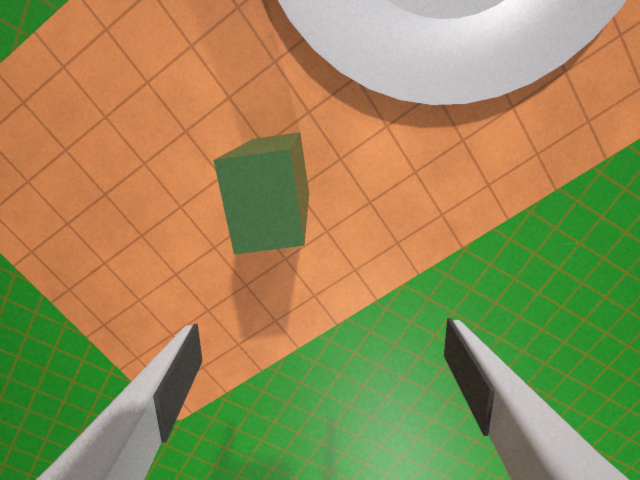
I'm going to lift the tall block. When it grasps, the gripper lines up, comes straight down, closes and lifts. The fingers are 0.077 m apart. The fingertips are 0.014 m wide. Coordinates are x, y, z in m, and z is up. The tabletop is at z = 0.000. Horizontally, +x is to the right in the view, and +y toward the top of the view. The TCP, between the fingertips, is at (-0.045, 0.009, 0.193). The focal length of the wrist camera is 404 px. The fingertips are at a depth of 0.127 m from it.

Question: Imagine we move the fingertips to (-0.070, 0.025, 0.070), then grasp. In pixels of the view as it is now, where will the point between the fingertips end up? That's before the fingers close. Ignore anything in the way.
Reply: (278, 200)

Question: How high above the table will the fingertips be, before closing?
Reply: 0.070 m

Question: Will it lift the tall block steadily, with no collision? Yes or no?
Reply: Yes
